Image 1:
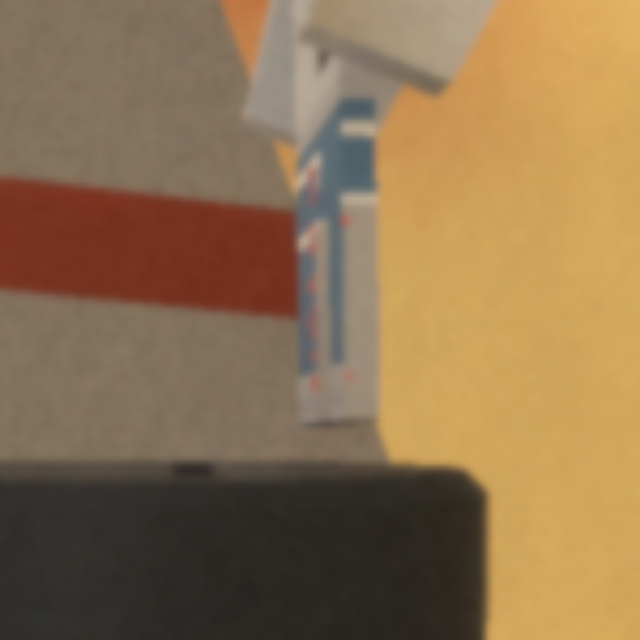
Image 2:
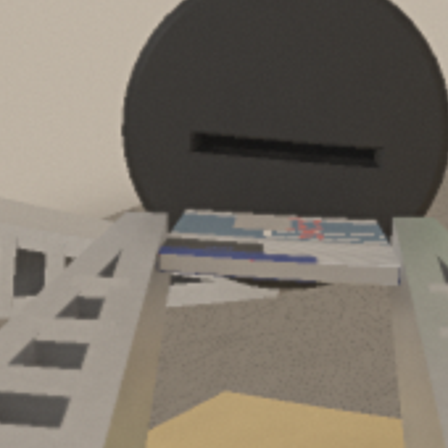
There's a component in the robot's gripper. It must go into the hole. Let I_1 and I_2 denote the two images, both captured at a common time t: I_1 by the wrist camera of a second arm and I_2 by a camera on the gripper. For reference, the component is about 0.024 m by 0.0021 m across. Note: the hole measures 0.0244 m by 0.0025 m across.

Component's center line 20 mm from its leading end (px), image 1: (331, 121)
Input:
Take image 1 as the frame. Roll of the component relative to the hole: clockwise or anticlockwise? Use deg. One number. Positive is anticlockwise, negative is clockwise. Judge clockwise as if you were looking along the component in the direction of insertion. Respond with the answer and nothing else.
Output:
2
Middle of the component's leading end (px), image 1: (336, 424)
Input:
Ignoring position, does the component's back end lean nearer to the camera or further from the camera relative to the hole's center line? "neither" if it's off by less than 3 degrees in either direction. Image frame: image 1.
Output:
neither
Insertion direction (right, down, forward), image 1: [0.00, 1.00, -0.05]
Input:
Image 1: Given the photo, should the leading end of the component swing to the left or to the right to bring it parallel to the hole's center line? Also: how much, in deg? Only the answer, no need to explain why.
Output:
Left, 1 degree
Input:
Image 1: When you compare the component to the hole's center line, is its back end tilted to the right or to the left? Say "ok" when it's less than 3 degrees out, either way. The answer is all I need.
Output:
ok
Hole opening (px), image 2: (286, 151)
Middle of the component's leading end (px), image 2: (280, 223)
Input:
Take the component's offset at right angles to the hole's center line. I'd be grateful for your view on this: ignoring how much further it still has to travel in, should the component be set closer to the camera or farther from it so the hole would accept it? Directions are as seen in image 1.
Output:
closer
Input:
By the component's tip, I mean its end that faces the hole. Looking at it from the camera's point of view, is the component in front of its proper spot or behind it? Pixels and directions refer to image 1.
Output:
behind
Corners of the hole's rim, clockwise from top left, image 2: (193, 133), (381, 149), (379, 168), (191, 152)
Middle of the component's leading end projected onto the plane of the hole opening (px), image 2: (281, 220)
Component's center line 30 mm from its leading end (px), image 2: (279, 266)
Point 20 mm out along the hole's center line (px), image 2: (282, 166)
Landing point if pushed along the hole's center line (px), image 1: (336, 467)
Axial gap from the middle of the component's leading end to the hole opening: 2.8 mm
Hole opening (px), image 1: (196, 468)
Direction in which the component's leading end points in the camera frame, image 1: [0.01, 1.00, -0.07]
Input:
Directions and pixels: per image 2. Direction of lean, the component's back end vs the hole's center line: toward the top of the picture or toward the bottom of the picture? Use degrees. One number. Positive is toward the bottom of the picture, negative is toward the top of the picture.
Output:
0
